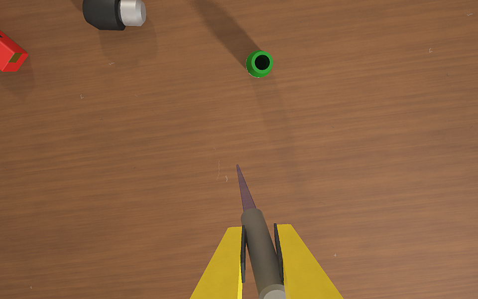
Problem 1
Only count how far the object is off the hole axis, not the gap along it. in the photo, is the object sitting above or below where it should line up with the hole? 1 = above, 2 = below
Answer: 2
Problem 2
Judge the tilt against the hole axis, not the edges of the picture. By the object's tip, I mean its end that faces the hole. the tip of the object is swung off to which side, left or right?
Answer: left
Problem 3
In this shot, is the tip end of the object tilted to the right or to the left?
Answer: It's tilted to the left.
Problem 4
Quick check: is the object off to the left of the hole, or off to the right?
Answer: It's off to the left.
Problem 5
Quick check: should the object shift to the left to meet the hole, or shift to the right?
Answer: It should shift to the right.
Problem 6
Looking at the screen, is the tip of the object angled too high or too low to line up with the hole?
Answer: Too high
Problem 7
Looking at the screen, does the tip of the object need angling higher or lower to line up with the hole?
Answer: Lower
